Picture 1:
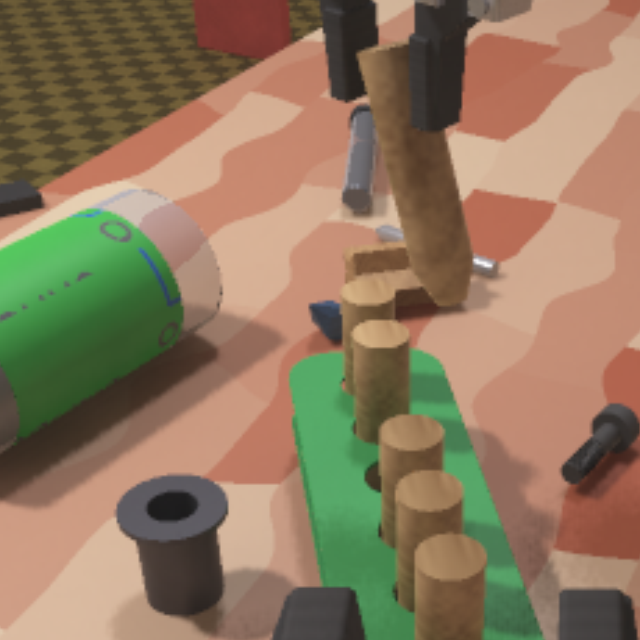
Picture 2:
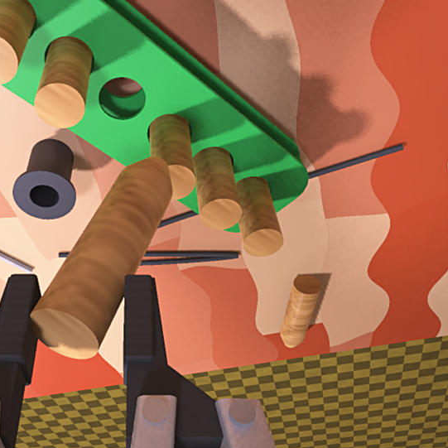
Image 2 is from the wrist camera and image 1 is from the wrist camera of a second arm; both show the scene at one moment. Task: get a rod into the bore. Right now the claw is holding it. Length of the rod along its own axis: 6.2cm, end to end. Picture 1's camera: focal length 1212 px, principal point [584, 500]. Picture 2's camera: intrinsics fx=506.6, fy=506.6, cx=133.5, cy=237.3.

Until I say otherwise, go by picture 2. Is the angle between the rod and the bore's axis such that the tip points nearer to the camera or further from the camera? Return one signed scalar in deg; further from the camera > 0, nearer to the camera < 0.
1
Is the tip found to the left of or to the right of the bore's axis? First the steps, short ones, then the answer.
Tip at [155, 168], bore at [122, 99]
Gap along the axis ≈ 55.5 mm
Pushed straight in, it lands at [152, 76]
Its miss has a component of 29.8 px to the right
Scale that way ≈ 2.69 px/mm
Offset = 29.8 / 2.69 = 11.1 mm
Final answer: right
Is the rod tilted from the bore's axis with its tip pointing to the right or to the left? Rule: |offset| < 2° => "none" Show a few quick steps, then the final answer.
Tip at [155, 168]
50 mm back along its center line: [85, 294]
If it were straight, that would be at [161, 307]
The difference has a component of 75.9 px to the left
At about 4.57 px/mm, that's 75.9 / 4.57 = 16.6 mm
Its back end leans asin(16.6 / 50) = 19° that way, so its tip points to the right
Final answer: right
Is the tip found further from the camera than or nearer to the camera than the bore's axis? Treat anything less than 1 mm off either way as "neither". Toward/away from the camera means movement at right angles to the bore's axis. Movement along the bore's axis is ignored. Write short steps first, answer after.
Picture 2: tip at [155, 168], bore at [122, 99]
Picture 1: tip at [452, 300], bore at [396, 475]
Let g be the gap along the axis, d the offset away from picture 2's camera, and s the offset to the right in picture 2
s ≈ 11.1 mm
In picture 2 it looks 18.6 mm out along the axis: 0.49 g + 0.87 d - 0.05 s = 18.6
In picture 1 it looks 43.9 mm out along the axis: 0.8 g - 0.45 d - 0.4 s = 43.9
Solving: g = 55.3 mm, d = -9.1 mm
Final answer: nearer
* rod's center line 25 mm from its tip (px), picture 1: [428, 202]
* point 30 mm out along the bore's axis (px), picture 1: [395, 384]
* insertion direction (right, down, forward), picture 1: [-0.08, 0.79, 0.61]
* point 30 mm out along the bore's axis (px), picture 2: [120, 144]
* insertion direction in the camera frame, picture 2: [0.01, -0.70, 0.71]
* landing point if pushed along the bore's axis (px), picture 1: [449, 476]
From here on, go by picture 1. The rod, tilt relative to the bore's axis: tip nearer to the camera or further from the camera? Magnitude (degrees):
14° nearer
